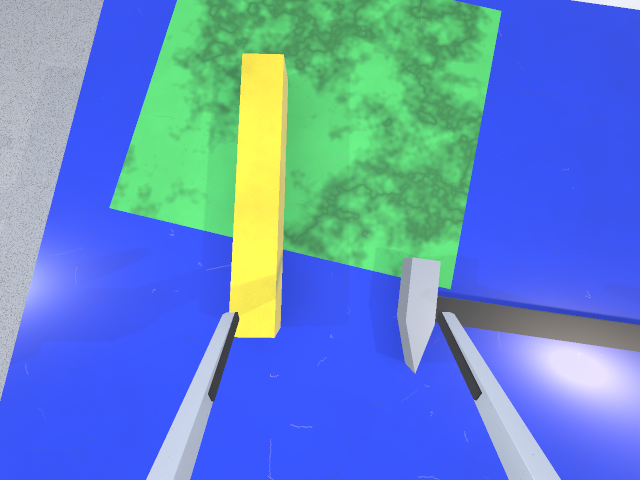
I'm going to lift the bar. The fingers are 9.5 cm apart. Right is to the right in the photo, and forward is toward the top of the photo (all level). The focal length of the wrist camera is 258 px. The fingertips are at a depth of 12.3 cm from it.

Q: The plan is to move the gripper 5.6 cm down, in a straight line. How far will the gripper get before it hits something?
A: About 5.2 cm

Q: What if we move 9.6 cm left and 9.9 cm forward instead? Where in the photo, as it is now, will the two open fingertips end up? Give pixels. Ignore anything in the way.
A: [57, 117] and [243, 118]

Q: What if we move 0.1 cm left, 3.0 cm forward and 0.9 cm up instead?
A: [231, 251] and [440, 252]
